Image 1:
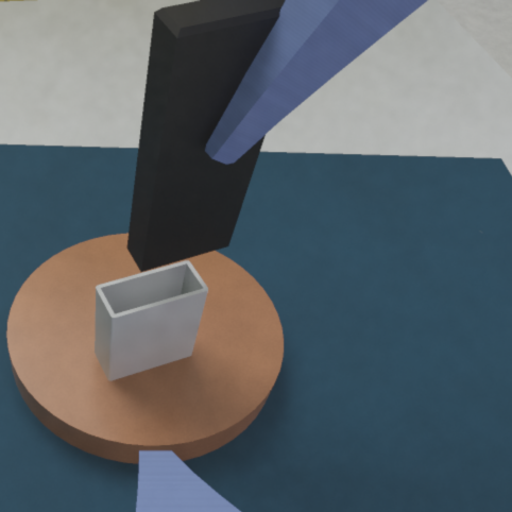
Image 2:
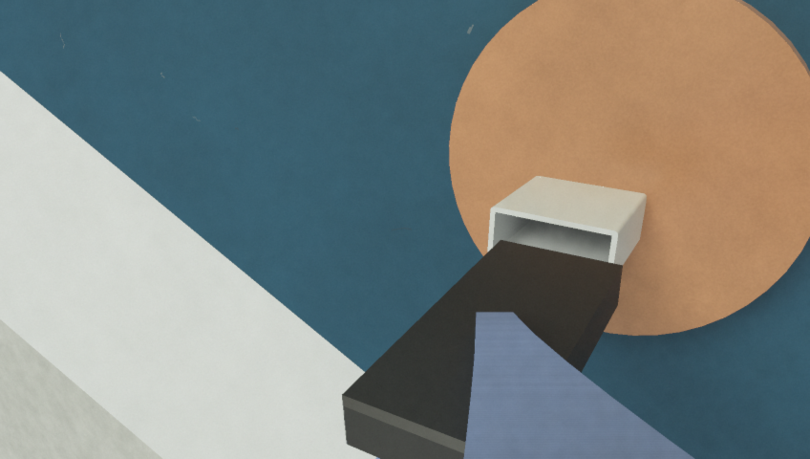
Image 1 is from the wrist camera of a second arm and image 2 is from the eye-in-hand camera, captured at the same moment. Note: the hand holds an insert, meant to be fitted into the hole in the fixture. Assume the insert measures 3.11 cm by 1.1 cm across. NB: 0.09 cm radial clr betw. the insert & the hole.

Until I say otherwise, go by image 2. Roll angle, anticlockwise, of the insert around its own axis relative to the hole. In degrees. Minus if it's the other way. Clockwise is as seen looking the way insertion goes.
1
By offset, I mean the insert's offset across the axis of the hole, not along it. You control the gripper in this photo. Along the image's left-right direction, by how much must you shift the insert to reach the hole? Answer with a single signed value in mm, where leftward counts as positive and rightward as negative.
+8 mm
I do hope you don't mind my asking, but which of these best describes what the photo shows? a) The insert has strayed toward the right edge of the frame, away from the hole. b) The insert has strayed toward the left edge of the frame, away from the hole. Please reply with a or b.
a
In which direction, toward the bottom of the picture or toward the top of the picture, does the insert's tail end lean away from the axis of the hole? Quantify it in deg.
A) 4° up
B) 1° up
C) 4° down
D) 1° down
C
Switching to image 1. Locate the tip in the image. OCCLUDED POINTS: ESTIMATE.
(177, 249)
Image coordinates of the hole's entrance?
(151, 288)
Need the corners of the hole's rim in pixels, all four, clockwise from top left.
(100, 287), (186, 263), (203, 288), (114, 314)
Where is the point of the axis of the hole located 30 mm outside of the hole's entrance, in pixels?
(161, 217)
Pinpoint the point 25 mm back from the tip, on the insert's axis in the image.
(191, 187)
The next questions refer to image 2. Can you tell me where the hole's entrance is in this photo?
(548, 245)
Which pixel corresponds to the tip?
(558, 269)
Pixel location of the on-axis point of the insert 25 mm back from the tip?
(522, 316)
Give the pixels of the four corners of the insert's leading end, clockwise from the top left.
(506, 242), (618, 266), (614, 297), (505, 272)
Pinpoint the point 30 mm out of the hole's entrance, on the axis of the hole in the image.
(507, 286)
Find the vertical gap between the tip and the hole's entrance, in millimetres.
14
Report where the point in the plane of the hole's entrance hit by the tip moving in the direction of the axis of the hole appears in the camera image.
(575, 250)
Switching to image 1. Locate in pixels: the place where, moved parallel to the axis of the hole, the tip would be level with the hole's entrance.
(171, 281)
